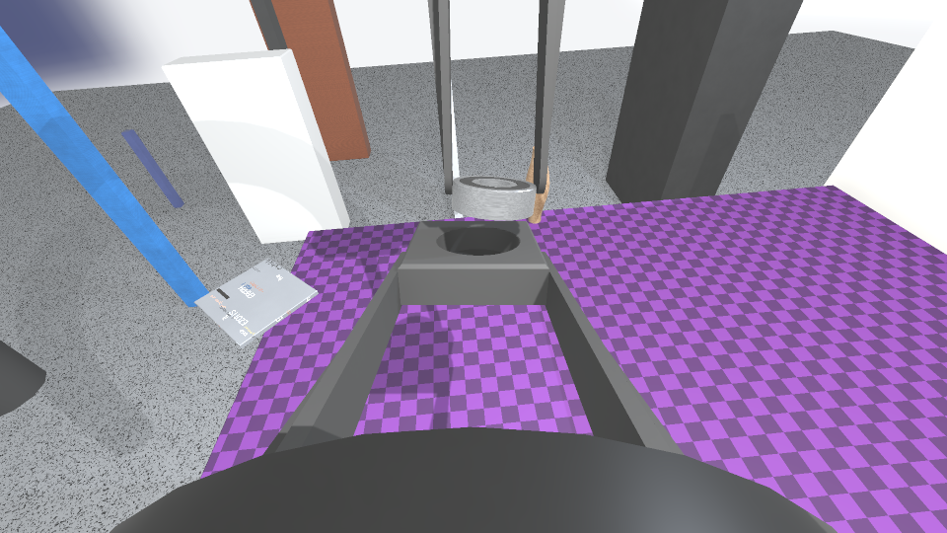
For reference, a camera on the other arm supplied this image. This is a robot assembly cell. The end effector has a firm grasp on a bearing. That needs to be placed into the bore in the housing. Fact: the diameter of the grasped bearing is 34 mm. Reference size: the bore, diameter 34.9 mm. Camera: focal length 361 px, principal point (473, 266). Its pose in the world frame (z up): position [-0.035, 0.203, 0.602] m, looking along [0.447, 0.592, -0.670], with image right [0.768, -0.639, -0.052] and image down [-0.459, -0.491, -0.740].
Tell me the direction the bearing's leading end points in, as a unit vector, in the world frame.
[-0.30, -0.18, -0.94]
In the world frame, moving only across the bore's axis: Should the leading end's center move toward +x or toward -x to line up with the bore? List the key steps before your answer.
Move to the right ≈ -5.8 mm, along [0.75, -0.66, -0.04]
Move away from the viewer ≈ -4.4 mm, along [0.62, 0.72, -0.31]
x: -5.8 × 0.75 + -4.4 × 0.62 = -7.1 mm
So: -x
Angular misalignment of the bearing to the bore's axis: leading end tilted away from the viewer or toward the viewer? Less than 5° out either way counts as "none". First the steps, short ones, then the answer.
If it were straight, the bearing would be seen about 75° from end-on
It's seen about 76° from end-on
Its rear end leans 76 - 75 = 1° away from the viewer, so its leading end points toward the viewer
So: none
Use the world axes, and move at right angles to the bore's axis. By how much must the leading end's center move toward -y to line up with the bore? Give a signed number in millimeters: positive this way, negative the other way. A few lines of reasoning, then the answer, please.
Move to the right ≈ -5.8 mm, along [0.75, -0.66, -0.04]
Move away from the viewer ≈ -4.4 mm, along [0.62, 0.72, -0.31]
y: -5.8 × -0.66 + -4.4 × 0.72 = 0.7 mm
So: -0.7
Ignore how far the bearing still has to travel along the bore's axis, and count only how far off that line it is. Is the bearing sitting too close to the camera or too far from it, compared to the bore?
Too far
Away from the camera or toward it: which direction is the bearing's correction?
Toward the camera.
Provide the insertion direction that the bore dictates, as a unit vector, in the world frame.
[-0.24, -0.21, -0.95]
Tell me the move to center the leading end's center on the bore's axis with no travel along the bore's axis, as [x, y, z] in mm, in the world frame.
[-7.1, 0.7, 1.6]
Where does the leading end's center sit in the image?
(492, 209)
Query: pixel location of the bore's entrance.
(478, 239)
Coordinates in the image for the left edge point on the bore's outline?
(436, 239)
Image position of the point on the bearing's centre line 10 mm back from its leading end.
(494, 185)
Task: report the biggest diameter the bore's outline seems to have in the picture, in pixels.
83
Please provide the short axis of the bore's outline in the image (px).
28
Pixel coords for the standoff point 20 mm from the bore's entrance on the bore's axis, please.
(478, 192)
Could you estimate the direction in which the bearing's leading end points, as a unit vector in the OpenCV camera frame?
[-0.07, 0.92, 0.39]
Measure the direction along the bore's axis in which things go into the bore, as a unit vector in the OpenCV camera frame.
[0.00, 0.91, 0.41]
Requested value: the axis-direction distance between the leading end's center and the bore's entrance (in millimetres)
11.9
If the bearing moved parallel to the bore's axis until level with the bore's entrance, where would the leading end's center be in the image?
(491, 236)
